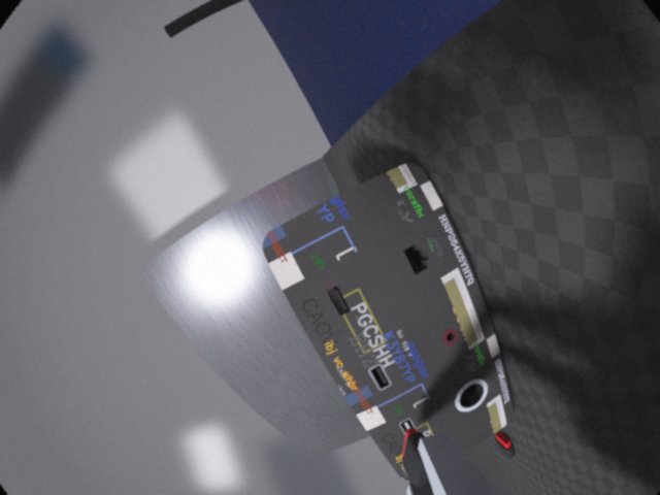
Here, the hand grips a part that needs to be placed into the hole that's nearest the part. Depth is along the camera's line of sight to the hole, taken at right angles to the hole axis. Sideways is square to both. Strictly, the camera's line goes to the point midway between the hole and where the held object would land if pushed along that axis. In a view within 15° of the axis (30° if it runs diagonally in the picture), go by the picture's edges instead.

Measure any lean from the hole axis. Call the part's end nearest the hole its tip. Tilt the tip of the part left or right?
Right

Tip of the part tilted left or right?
Left

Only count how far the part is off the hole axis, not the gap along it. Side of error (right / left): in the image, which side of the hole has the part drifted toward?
Left

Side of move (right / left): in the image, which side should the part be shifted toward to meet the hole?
Right

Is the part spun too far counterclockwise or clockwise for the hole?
Clockwise

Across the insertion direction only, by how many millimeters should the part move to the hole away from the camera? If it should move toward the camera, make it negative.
+4.8 mm

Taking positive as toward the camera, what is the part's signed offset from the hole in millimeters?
+4.8 mm
